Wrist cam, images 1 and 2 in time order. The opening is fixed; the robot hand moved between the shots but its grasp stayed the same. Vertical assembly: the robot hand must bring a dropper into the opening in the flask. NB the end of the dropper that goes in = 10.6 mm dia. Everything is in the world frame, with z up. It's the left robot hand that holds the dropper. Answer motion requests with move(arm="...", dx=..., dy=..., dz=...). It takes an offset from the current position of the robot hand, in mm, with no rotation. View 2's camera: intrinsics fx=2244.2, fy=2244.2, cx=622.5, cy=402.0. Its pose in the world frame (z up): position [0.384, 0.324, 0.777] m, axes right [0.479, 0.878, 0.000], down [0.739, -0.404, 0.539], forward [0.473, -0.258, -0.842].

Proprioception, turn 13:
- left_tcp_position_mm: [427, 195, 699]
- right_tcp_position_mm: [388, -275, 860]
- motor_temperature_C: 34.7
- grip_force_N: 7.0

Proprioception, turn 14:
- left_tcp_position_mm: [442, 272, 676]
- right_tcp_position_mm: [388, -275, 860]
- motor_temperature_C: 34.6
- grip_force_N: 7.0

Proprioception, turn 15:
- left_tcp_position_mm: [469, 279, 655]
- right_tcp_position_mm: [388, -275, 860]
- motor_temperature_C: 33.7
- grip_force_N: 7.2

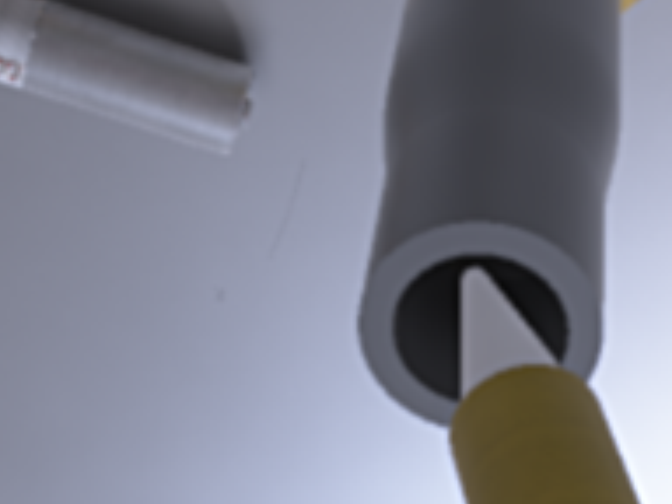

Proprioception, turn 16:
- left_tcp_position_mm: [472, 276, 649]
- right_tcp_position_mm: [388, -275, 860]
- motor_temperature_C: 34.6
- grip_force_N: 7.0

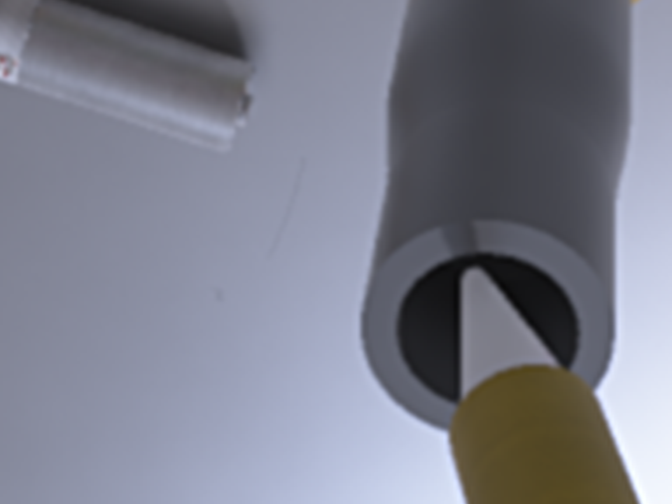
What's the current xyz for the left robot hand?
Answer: [472, 276, 649]
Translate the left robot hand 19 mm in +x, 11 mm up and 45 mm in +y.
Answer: move(arm="left", dx=19, dy=45, dz=11)
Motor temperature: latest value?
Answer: 34.6 C
